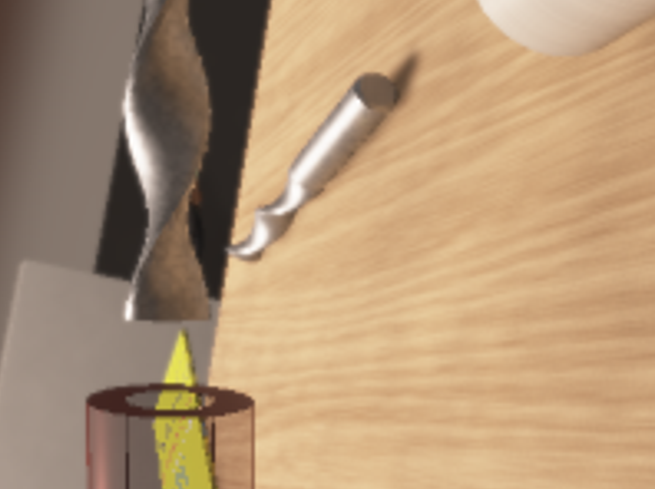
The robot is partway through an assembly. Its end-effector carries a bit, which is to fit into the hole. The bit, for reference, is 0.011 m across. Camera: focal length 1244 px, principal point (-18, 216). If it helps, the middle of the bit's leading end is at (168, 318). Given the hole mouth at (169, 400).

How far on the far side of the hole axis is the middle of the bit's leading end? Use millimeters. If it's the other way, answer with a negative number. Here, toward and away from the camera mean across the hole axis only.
0.0
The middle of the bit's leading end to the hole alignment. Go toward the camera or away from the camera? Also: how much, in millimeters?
0.0 mm
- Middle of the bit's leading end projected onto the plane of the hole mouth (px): (169, 400)
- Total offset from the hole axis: 0.0 mm
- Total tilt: 0 degrees
